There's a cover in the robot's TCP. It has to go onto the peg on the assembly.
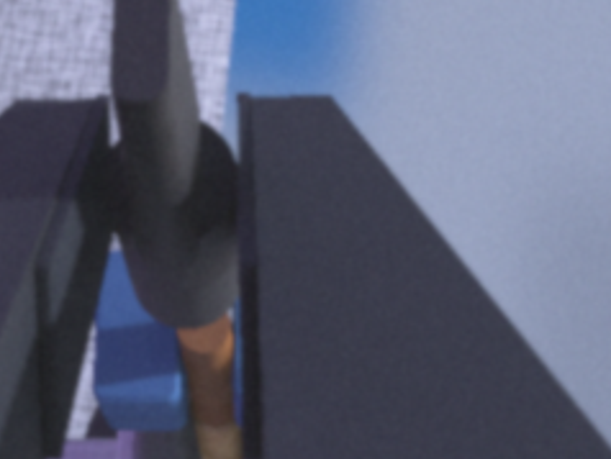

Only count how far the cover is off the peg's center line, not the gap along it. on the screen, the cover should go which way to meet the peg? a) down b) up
b
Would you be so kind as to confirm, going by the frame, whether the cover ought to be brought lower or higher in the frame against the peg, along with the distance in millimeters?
Higher, 1.6 mm
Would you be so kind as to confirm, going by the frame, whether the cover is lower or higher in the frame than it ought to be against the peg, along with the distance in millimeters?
Lower, 1.6 mm
